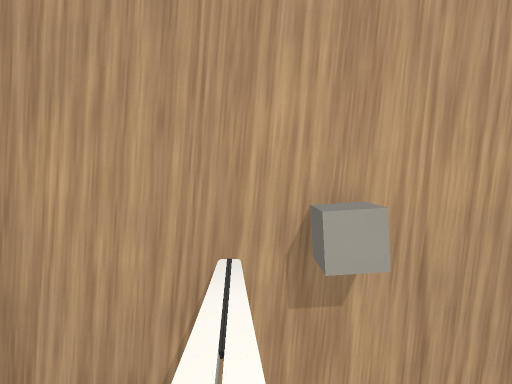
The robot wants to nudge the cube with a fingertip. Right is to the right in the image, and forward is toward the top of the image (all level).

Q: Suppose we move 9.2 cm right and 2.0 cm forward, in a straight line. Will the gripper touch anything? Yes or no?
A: Yes

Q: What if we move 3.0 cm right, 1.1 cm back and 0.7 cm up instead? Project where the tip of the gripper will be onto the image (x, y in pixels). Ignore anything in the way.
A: (294, 291)

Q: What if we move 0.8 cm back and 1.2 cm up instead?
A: (227, 289)
